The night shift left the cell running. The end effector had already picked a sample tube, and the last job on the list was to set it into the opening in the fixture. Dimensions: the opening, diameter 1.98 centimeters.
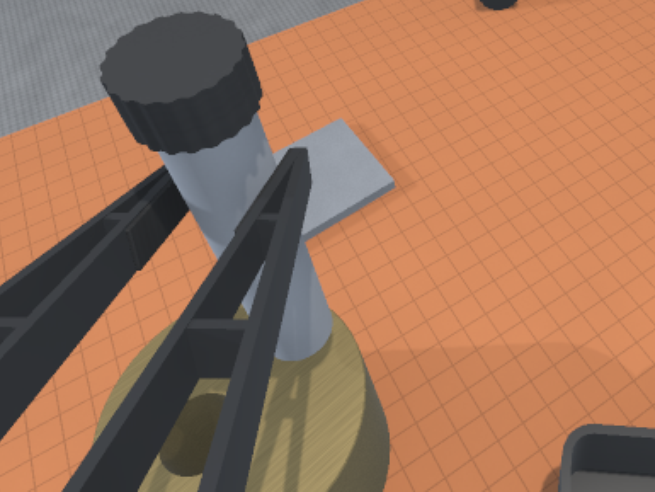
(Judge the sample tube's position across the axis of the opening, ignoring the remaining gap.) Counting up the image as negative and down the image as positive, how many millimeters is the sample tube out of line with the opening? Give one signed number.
-23.2 mm
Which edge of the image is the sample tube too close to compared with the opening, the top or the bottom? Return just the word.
top
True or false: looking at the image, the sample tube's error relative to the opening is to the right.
True
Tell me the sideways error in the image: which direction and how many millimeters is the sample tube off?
Right, 21.8 mm
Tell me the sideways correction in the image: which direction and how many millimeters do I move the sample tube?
Left, 21.8 mm
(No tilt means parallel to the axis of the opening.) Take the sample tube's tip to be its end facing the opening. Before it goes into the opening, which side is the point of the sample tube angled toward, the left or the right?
It's angled toward the left.
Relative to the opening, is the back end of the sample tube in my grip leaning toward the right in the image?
Yes
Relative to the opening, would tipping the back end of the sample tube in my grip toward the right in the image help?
No
